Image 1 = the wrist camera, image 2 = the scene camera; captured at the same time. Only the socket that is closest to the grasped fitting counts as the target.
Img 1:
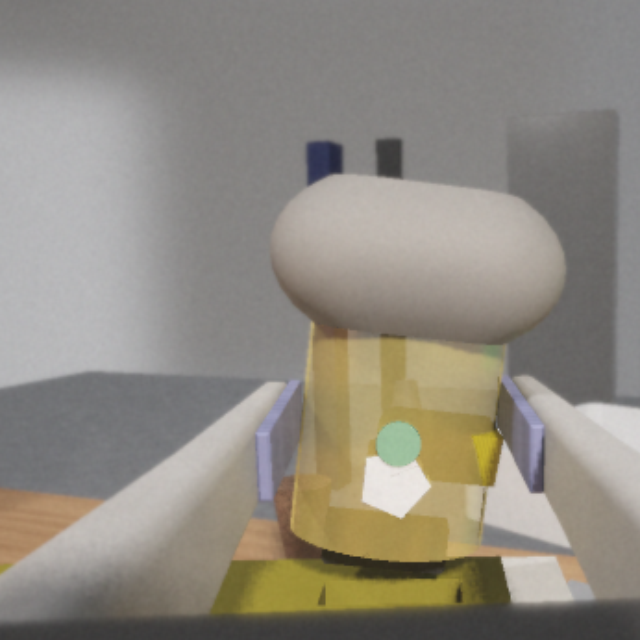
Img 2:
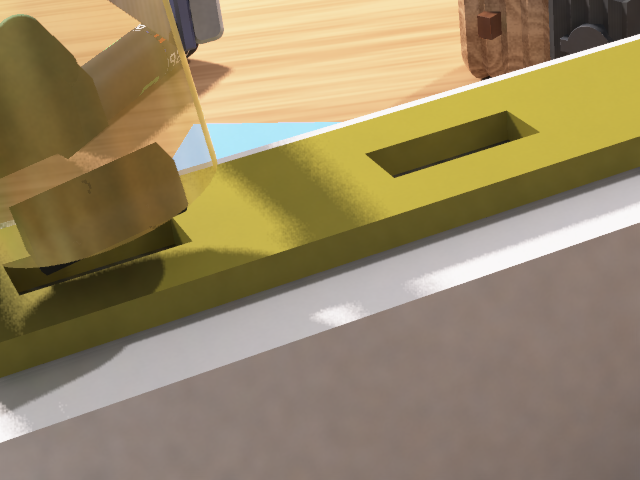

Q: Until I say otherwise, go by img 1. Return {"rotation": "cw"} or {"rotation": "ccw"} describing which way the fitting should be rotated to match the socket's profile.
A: {"rotation": "cw"}

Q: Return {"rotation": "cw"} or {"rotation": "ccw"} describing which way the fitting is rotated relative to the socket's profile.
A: {"rotation": "ccw"}

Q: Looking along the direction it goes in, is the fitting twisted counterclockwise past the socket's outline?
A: Yes.

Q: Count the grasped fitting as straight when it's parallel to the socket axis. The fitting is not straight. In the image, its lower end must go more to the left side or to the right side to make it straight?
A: right

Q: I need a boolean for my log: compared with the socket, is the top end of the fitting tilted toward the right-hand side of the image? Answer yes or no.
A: yes

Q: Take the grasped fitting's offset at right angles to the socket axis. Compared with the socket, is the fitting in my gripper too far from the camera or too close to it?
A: It's too far from the camera.

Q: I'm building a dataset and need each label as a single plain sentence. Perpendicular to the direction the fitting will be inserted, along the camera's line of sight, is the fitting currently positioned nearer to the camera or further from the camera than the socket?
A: It is positioned further from the camera.

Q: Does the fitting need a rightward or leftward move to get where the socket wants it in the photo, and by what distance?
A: Rightward, 2 mm

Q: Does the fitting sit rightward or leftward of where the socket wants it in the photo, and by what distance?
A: Leftward, 2 mm

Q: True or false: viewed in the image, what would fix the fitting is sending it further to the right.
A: True
